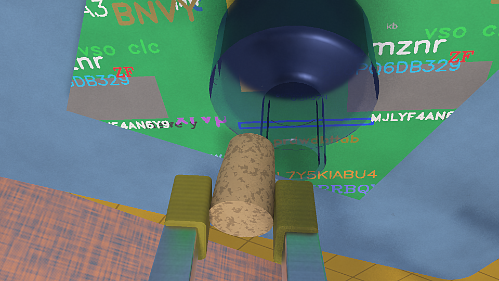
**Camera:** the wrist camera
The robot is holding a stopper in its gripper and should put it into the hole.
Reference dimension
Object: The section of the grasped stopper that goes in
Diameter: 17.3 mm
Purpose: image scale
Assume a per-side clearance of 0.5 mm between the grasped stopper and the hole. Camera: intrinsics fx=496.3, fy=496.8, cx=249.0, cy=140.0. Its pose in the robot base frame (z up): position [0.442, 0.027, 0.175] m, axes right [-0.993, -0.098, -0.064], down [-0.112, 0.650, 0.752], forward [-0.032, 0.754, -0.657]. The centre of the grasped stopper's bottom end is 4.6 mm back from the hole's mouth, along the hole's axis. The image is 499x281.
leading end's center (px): (251, 148)
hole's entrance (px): (292, 162)
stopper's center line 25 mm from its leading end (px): (240, 217)
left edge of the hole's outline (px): (264, 160)
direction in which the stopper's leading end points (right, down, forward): [0.12, -0.75, 0.65]
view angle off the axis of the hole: 51 degrees
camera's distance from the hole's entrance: 16.6 cm
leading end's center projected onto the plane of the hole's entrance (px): (252, 137)
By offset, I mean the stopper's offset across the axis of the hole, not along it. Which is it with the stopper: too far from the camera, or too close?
Too close to the camera, 11.4 mm.
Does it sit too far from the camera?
No.
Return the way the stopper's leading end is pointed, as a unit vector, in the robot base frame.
[-0.05, -0.01, -1.00]
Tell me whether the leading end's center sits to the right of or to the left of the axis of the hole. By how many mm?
left, 13.3 mm
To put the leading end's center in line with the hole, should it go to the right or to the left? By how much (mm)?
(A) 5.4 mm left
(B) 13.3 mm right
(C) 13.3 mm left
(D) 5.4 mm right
B
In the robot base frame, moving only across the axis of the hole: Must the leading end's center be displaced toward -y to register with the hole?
no
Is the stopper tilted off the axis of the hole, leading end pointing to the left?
no
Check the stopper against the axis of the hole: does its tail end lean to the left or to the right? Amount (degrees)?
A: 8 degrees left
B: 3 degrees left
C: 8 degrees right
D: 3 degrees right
B
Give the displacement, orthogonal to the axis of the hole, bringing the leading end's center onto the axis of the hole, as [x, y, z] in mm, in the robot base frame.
[-14.4, 9.9, 0.0]
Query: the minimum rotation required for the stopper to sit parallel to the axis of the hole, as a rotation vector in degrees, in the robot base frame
[0, -3, 0]
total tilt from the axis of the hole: 3 degrees
